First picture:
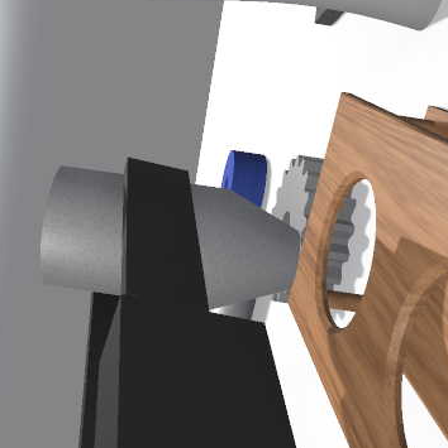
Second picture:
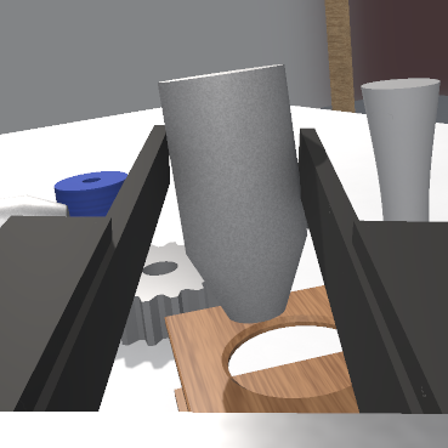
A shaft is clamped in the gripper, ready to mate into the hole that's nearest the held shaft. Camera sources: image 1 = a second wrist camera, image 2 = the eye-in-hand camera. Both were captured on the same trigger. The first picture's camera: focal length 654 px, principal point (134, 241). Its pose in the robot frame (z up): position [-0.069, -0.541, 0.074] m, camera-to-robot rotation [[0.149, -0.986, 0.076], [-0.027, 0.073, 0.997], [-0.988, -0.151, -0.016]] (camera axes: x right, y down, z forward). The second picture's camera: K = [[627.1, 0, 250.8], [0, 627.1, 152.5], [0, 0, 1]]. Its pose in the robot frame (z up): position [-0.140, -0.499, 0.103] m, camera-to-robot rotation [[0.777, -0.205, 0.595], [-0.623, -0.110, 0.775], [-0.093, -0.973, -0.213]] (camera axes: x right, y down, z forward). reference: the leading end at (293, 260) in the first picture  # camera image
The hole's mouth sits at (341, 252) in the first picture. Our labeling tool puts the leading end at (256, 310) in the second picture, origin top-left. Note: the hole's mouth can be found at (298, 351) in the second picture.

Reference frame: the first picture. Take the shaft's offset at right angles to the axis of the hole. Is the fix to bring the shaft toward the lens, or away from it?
Toward the lens, 11 mm.

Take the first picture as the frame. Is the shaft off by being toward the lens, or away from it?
Away from the lens, 11 mm.

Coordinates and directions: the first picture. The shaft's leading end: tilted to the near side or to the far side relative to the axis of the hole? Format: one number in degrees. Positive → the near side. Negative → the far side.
4.6

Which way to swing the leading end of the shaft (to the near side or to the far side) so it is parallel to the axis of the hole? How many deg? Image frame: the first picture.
far side, 4.6 degrees

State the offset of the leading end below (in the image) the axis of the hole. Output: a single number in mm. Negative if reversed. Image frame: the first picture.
4

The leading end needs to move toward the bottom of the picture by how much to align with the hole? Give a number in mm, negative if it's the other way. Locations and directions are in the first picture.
-4
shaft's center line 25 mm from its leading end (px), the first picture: (190, 244)
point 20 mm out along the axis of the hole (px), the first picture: (253, 238)
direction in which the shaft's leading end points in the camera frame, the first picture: [0.99, 0.15, -0.07]
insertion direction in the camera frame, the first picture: [0.99, 0.15, 0.02]
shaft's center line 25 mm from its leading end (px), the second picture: (242, 212)
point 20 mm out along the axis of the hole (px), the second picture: (292, 272)
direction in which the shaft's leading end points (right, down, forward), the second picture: [0.14, 0.98, 0.15]
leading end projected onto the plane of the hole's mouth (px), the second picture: (259, 338)
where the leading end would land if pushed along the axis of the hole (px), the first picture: (323, 264)

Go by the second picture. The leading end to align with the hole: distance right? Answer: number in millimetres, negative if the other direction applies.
9

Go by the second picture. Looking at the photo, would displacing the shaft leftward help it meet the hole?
No

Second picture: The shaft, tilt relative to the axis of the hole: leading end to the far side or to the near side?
near side

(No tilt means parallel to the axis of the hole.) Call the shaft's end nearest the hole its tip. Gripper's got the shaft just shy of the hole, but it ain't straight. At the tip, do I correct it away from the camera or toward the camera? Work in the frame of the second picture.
Away
